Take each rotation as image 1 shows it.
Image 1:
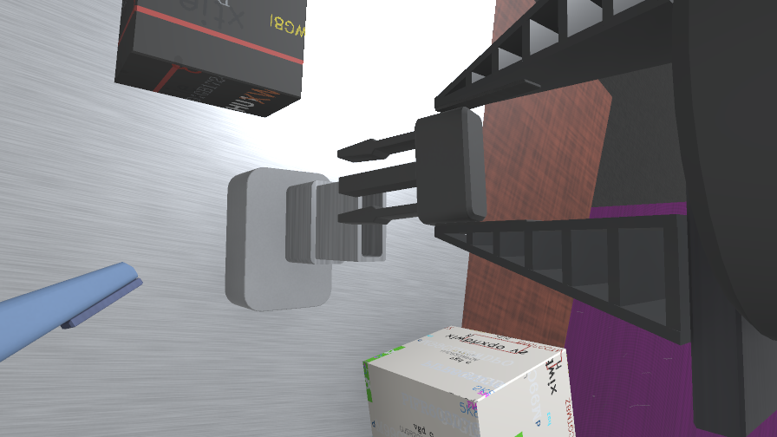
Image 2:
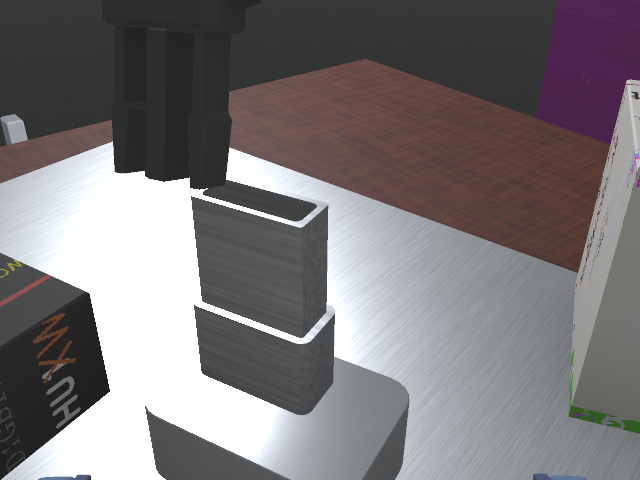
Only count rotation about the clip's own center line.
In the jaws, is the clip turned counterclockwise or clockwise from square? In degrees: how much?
Clockwise, 3.4°
